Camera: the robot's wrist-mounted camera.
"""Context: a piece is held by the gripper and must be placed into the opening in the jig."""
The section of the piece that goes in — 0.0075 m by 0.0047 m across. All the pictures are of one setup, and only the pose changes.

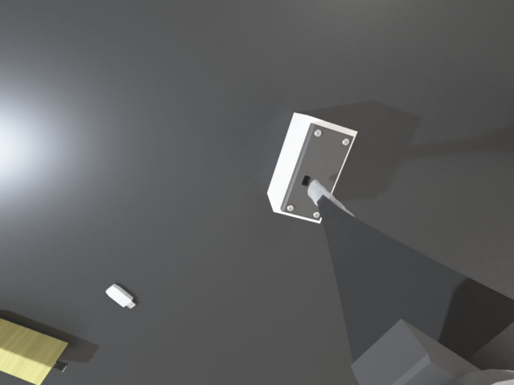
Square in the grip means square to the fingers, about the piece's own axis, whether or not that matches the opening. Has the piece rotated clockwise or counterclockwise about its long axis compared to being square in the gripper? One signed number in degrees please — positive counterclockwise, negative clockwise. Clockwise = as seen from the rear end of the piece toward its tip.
20
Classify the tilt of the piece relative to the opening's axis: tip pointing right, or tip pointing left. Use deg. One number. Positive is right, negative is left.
0
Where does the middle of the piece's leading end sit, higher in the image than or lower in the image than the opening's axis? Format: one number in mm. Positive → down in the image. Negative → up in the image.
0
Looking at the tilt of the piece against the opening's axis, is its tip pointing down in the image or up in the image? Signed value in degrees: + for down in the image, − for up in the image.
0

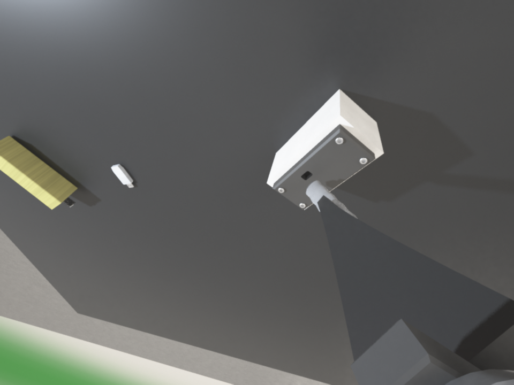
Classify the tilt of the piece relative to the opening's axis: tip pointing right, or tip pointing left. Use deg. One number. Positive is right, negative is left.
-17
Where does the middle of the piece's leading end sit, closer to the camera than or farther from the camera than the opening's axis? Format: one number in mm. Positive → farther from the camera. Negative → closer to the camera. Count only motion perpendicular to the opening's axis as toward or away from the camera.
3
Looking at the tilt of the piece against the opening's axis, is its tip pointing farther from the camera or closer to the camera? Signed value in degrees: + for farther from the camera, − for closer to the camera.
23

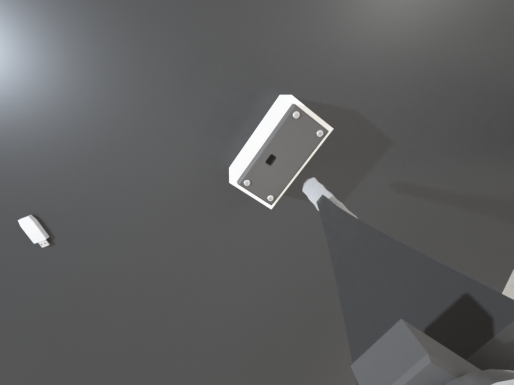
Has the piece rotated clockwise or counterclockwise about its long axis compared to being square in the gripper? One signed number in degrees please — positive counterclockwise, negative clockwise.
0
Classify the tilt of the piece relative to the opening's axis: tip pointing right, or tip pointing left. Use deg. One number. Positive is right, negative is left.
-2
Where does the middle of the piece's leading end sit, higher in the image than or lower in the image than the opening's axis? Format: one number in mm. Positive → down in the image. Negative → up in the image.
14
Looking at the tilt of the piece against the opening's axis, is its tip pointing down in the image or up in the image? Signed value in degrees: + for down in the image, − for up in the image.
-1

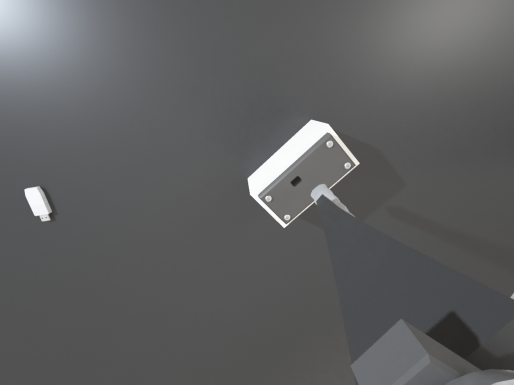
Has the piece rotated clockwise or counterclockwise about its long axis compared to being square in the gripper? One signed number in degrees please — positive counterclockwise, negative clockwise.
-11
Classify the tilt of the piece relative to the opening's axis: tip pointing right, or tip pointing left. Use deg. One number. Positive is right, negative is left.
5
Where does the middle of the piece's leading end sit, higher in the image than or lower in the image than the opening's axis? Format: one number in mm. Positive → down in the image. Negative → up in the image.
2
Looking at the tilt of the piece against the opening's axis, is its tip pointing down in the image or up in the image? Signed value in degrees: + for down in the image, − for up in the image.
2

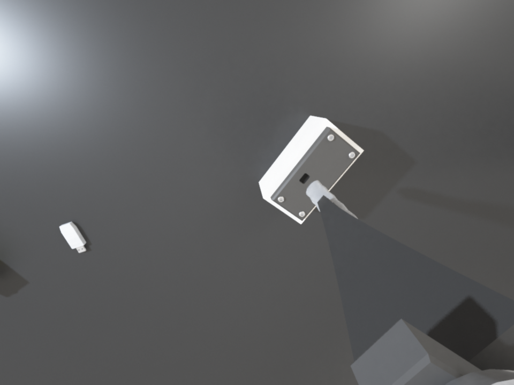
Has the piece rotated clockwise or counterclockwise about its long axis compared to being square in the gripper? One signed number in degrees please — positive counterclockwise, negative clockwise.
0
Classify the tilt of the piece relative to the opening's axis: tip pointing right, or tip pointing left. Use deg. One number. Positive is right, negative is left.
0
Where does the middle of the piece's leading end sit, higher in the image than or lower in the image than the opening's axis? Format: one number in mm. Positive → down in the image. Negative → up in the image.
0
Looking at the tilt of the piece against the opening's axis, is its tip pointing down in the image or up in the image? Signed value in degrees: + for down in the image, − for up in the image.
0

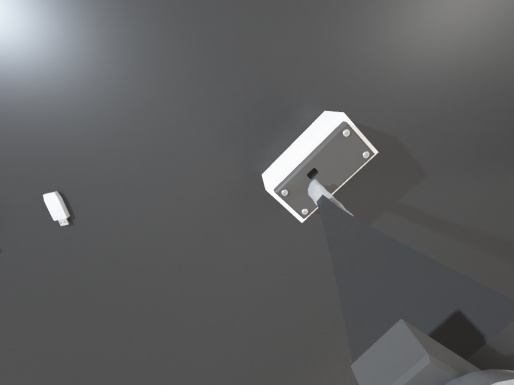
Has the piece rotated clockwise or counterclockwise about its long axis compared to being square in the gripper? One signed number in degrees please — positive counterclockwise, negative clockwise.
23
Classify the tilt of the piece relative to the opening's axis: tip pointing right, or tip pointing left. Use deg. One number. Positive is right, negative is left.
-2
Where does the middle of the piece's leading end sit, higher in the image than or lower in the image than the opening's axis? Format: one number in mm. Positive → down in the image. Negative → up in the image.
7
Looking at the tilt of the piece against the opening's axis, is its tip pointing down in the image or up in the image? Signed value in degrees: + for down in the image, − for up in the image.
-1

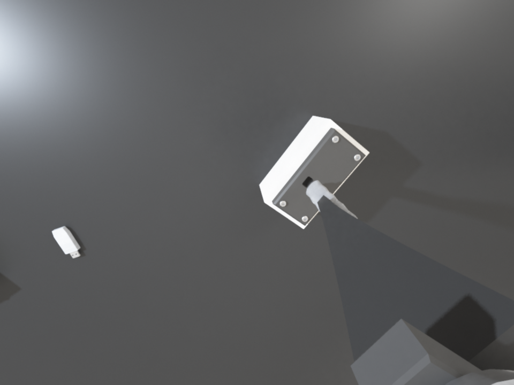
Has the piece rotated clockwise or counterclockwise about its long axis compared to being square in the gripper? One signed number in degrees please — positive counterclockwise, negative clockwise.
0
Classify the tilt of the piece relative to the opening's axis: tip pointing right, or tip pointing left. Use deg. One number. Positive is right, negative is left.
0
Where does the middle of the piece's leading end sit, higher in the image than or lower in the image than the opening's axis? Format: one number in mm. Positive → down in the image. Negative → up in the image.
0
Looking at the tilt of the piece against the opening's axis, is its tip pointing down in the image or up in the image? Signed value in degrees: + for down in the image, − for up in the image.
0

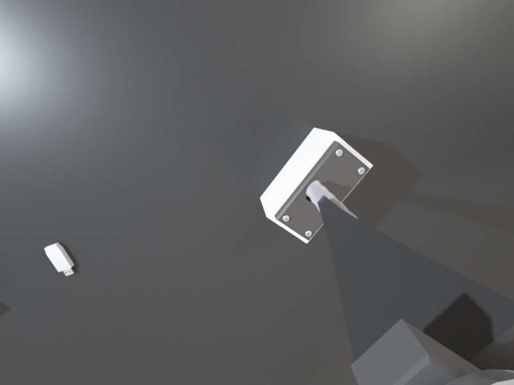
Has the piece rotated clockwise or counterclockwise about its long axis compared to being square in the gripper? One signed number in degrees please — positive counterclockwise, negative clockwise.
0
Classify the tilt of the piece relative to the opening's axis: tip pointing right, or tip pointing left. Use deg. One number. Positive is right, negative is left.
1
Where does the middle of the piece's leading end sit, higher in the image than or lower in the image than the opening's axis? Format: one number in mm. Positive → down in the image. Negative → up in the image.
-8
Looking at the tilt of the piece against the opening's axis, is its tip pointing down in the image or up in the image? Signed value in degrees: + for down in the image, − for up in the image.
-1
